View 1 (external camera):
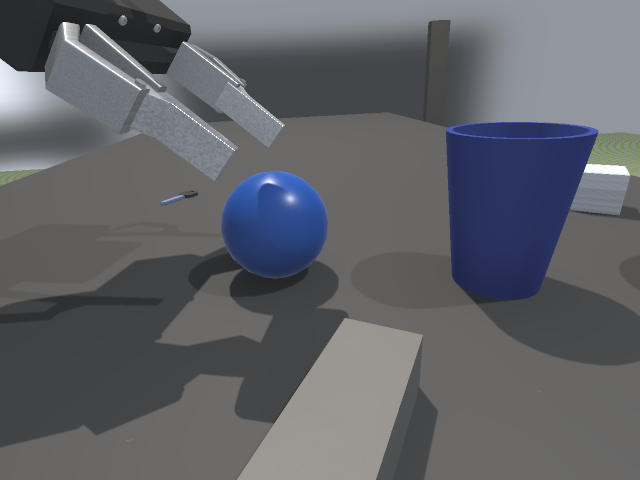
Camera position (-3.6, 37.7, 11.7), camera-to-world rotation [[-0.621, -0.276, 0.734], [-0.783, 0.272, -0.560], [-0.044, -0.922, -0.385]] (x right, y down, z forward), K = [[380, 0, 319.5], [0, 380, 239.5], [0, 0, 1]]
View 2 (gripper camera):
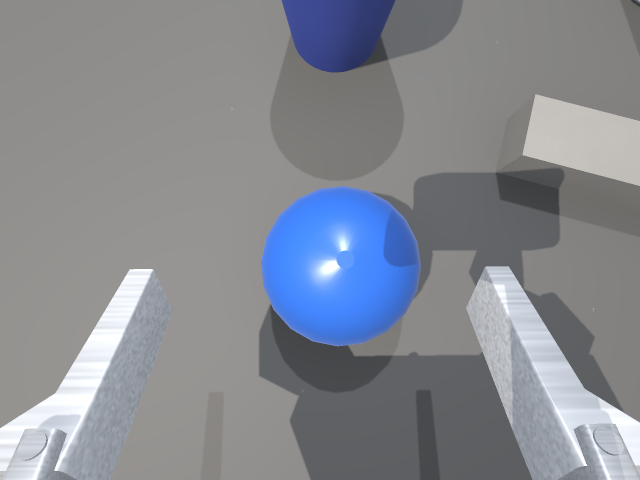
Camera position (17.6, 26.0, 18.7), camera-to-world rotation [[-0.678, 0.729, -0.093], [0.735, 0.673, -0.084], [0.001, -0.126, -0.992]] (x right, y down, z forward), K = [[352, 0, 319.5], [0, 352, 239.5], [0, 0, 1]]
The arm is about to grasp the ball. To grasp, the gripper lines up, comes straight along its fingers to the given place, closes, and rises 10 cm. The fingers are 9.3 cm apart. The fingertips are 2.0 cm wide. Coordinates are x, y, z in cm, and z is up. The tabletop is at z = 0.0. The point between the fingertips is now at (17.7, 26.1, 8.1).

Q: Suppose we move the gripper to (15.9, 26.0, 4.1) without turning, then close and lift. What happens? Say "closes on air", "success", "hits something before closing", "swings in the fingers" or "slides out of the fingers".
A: success

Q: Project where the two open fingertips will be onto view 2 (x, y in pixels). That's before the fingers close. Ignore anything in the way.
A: (236, 256) and (459, 255)
